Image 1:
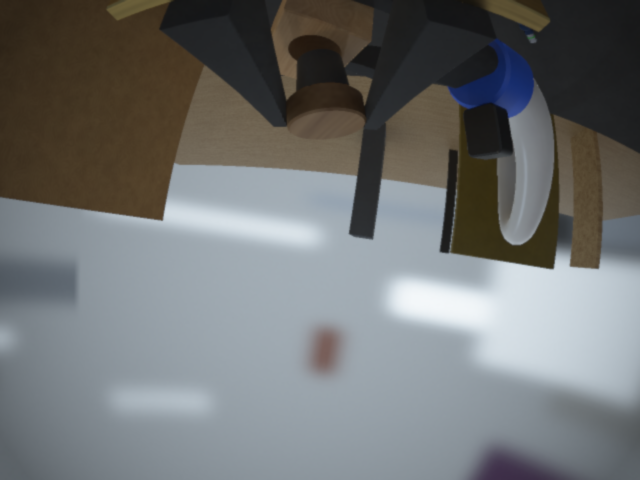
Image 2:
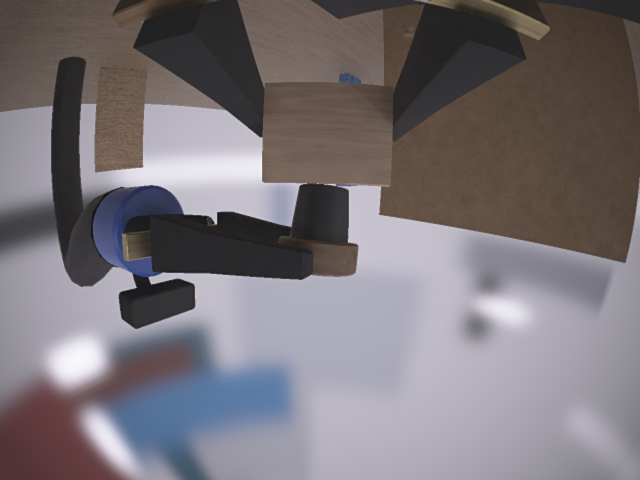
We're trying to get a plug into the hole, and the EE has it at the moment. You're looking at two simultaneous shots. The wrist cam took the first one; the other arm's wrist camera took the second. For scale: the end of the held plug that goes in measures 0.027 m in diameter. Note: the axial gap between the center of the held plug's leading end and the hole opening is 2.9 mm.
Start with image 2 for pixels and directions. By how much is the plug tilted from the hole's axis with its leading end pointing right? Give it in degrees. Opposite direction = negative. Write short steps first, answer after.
Leading end at (324, 188)
30 mm back along its center line: (317, 251)
If it were straight, that would be at (322, 249)
The difference has a component of 4.5 px left
At about 2.07 px/mm, that's 4.5 / 2.07 = 2.2 mm
Its tail end leans asin(2.2 / 30) = 4° that way, so its leading end points right
Final answer: +4

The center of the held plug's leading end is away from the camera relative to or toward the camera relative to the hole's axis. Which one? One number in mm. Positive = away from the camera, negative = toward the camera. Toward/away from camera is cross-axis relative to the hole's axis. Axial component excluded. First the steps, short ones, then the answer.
Image 2: leading end at (324, 188), hole at (317, 181)
Image 1: leading end at (319, 62), hole at (314, 52)
Let g be the gap along the axis, d the offset away from image 2's camera, and s the offset to the right in image 2
s ≈ 3.4 mm
In image 2 it looks 3.1 mm out along the axis: 1.0 g - 0.04 d = 3.1
In image 1 it looks 3.5 mm across the axis (right is positive): -0.96 d - 0.27 s = 3.5
Solving: g = 2.9 mm, d = -4.6 mm
Final answer: -4.6

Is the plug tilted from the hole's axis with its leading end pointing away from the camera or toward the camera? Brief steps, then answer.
Leading end at (324, 188)
30 mm back along its center line: (317, 251)
If it were straight, that would be at (322, 249)
The difference has a component of 3.9 px toward the camera
At about 0.59 px/mm, that's 3.9 / 0.59 = 6.6 mm
Its tail end leans asin(6.6 / 30) = 13° that way, so its leading end points away from the camera
Final answer: away
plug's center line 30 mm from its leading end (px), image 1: (325, 110)
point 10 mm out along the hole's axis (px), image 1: (311, 66)
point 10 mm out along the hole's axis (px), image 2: (316, 202)
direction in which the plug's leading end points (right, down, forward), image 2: [0.10, -0.99, -0.03]
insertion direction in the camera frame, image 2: [0.03, -0.97, -0.25]
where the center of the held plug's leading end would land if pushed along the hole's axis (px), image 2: (324, 182)
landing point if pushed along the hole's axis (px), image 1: (320, 58)

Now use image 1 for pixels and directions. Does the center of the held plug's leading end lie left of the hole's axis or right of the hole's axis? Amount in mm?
right, 3.4 mm
